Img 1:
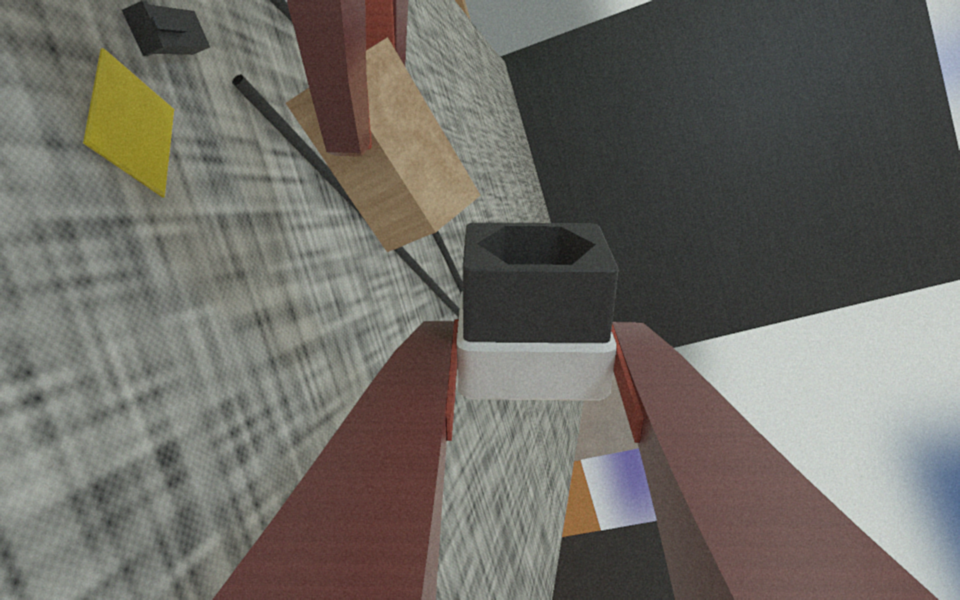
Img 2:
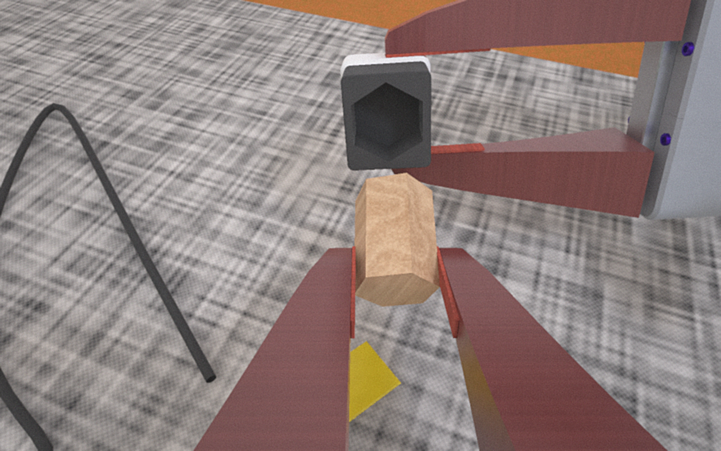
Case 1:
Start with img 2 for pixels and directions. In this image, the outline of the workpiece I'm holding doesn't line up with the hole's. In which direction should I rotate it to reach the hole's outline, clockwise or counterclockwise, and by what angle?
Counterclockwise, 20°.
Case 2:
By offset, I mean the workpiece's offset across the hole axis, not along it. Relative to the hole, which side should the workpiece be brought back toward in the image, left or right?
Left
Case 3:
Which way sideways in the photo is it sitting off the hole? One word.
right
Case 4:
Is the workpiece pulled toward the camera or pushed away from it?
pushed
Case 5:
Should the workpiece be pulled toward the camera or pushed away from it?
pulled
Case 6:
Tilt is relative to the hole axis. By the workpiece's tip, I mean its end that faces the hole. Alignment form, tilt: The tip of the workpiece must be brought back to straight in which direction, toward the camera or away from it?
The tip must be brought back 30° away from the camera.
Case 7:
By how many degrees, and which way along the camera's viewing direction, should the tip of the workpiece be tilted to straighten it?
30° away from the camera
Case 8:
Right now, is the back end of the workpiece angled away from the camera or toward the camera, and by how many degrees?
Away from the camera, 30 degrees
